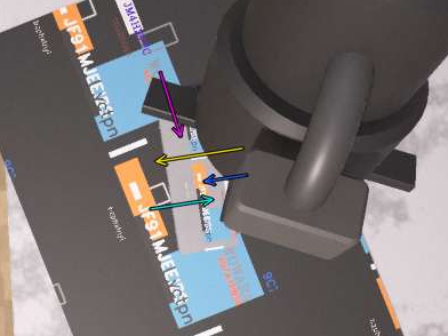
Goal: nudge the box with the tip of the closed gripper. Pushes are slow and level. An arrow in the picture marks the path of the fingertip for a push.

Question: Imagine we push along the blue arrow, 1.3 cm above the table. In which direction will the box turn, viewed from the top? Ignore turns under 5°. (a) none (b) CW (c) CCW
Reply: a
